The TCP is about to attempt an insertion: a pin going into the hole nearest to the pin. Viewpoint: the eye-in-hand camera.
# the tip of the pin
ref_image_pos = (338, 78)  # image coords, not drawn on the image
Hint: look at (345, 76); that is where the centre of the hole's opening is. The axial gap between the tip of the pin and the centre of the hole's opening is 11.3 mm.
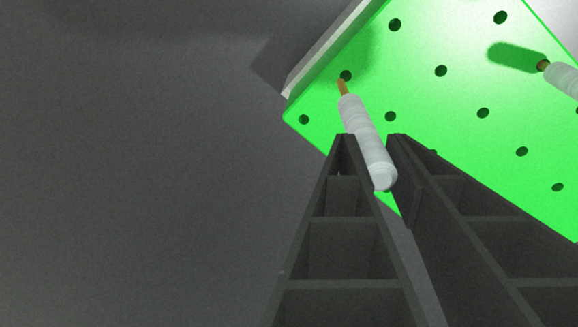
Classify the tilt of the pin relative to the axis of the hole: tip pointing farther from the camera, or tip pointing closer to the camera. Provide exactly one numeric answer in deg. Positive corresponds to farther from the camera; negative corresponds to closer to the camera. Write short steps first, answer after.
Tip at (338, 78)
50 mm back along its center line: (358, 126)
If it were straight, that would be at (338, 123)
The difference has a component of 4.3 px farther from the camera
At about 2.75 px/mm, that's 4.3 / 2.75 = 1.6 mm
Its rear end leans asin(1.6 / 50) = 2° that way, so its tip points closer to the camera
Final answer: -2

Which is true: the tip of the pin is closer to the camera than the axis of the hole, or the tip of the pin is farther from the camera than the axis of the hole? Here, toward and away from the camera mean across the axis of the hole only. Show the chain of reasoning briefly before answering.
Tip at (338, 78), hole at (345, 76)
Gap along the axis ≈ 11.3 mm
Pushed straight in, it lands at (338, 71)
Its miss has a component of 5.0 px closer to the camera
Scale that way ≈ 2.07 px/mm
Offset = 5.0 / 2.07 = 2.4 mm
Final answer: Closer

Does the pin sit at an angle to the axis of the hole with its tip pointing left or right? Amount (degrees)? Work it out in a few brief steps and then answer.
Tip at (338, 78)
50 mm back along its center line: (358, 126)
If it were straight, that would be at (338, 123)
The difference has a component of 19.9 px right
At about 3.04 px/mm, that's 19.9 / 3.04 = 6.5 mm
Its rear end leans asin(6.5 / 50) = 7° that way, so its tip points left
Final answer: Left, 7 degrees
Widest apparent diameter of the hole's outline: 12 px
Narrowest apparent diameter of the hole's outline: 12 px
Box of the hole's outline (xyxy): [339, 70, 351, 81]
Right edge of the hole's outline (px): (351, 75)
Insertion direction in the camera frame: [0.12, -0.50, 0.86]
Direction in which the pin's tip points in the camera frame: [-0.02, -0.52, 0.86]
